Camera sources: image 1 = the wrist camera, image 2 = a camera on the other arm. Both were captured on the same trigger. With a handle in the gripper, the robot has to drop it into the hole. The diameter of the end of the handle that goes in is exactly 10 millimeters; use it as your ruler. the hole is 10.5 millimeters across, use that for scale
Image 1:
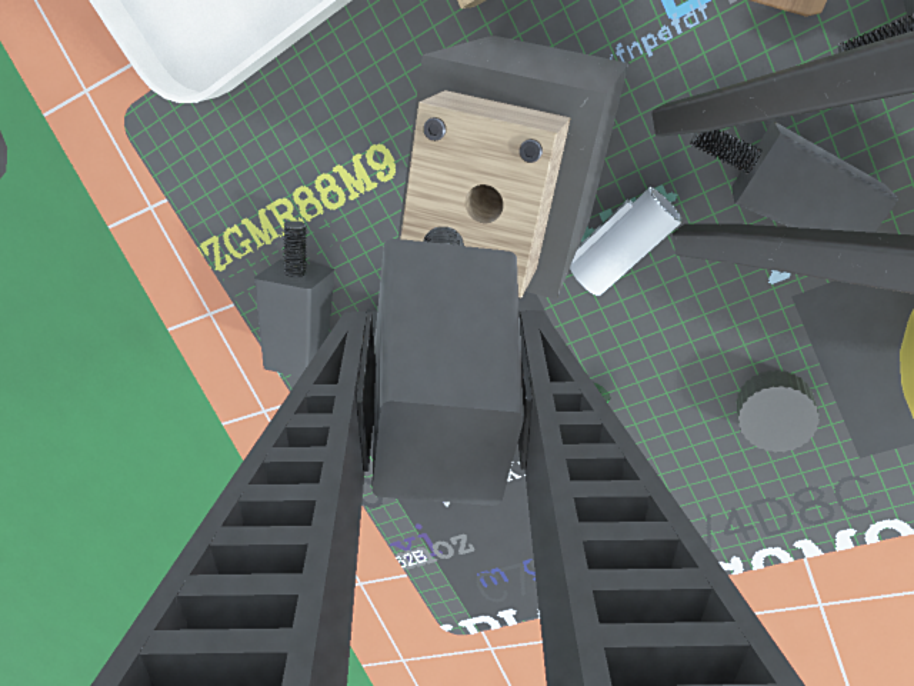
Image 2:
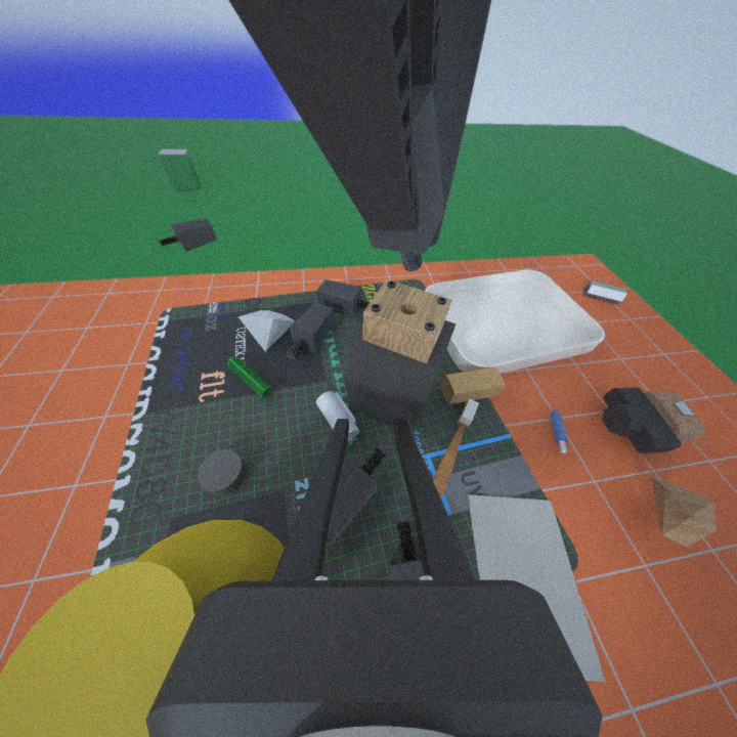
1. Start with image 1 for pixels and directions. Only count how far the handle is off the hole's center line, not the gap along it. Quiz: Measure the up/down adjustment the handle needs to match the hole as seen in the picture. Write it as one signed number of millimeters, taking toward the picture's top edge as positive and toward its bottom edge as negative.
+2.7 mm
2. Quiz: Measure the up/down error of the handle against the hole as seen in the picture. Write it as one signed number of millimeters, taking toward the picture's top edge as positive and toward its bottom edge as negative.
-2.7 mm
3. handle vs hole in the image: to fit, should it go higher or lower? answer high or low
high
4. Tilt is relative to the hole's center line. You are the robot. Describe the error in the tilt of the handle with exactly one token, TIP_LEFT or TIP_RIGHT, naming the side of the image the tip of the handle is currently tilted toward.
TIP_LEFT
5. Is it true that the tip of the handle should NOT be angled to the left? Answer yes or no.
yes
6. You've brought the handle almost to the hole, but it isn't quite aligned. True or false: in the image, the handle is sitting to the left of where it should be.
True
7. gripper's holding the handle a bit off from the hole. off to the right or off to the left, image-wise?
to the left
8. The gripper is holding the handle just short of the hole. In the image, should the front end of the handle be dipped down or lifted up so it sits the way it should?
down
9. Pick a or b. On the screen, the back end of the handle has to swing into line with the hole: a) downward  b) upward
b
